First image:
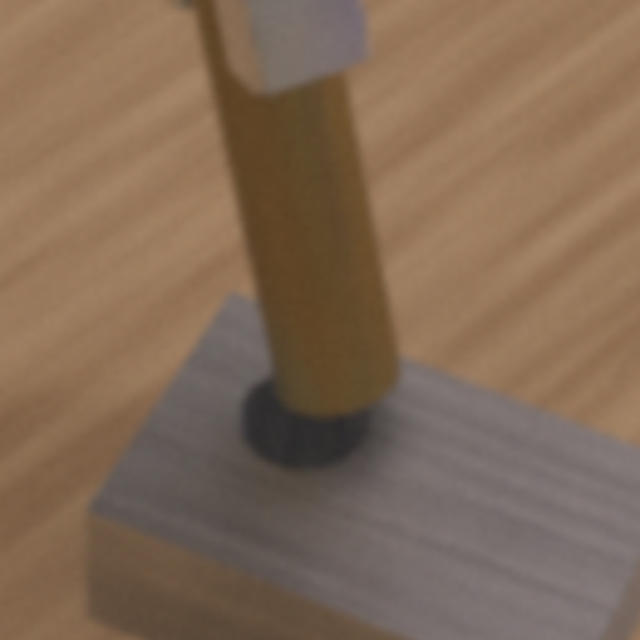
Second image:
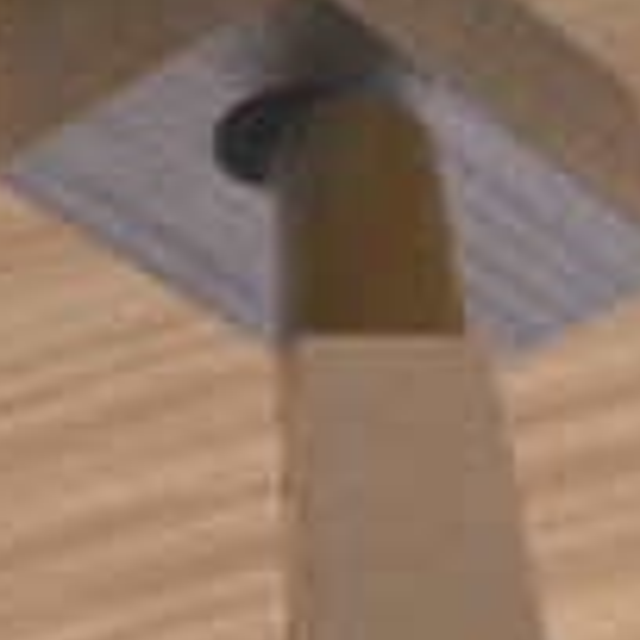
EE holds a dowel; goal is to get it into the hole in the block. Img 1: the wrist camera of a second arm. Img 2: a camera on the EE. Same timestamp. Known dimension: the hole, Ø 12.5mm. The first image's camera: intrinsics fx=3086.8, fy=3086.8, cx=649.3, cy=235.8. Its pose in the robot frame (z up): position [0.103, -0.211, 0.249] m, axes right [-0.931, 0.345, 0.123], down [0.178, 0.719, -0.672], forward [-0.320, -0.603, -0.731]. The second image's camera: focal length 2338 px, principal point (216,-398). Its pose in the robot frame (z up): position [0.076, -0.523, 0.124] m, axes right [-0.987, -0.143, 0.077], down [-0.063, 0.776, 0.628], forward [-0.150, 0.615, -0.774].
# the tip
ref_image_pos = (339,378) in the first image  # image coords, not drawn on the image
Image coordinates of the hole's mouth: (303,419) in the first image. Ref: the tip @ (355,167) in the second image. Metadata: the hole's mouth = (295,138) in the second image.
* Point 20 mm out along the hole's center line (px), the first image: (312,281)
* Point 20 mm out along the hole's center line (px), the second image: (326,380)
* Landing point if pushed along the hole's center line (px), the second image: (349,129)
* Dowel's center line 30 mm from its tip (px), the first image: (283,105)
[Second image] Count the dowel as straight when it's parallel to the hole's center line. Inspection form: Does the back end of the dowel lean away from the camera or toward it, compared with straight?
The back end leans 21° toward the camera.
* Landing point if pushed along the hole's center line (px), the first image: (337,401)
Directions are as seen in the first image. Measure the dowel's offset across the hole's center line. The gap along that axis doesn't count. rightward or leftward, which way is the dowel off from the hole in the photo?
rightward
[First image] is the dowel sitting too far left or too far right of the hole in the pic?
too far right
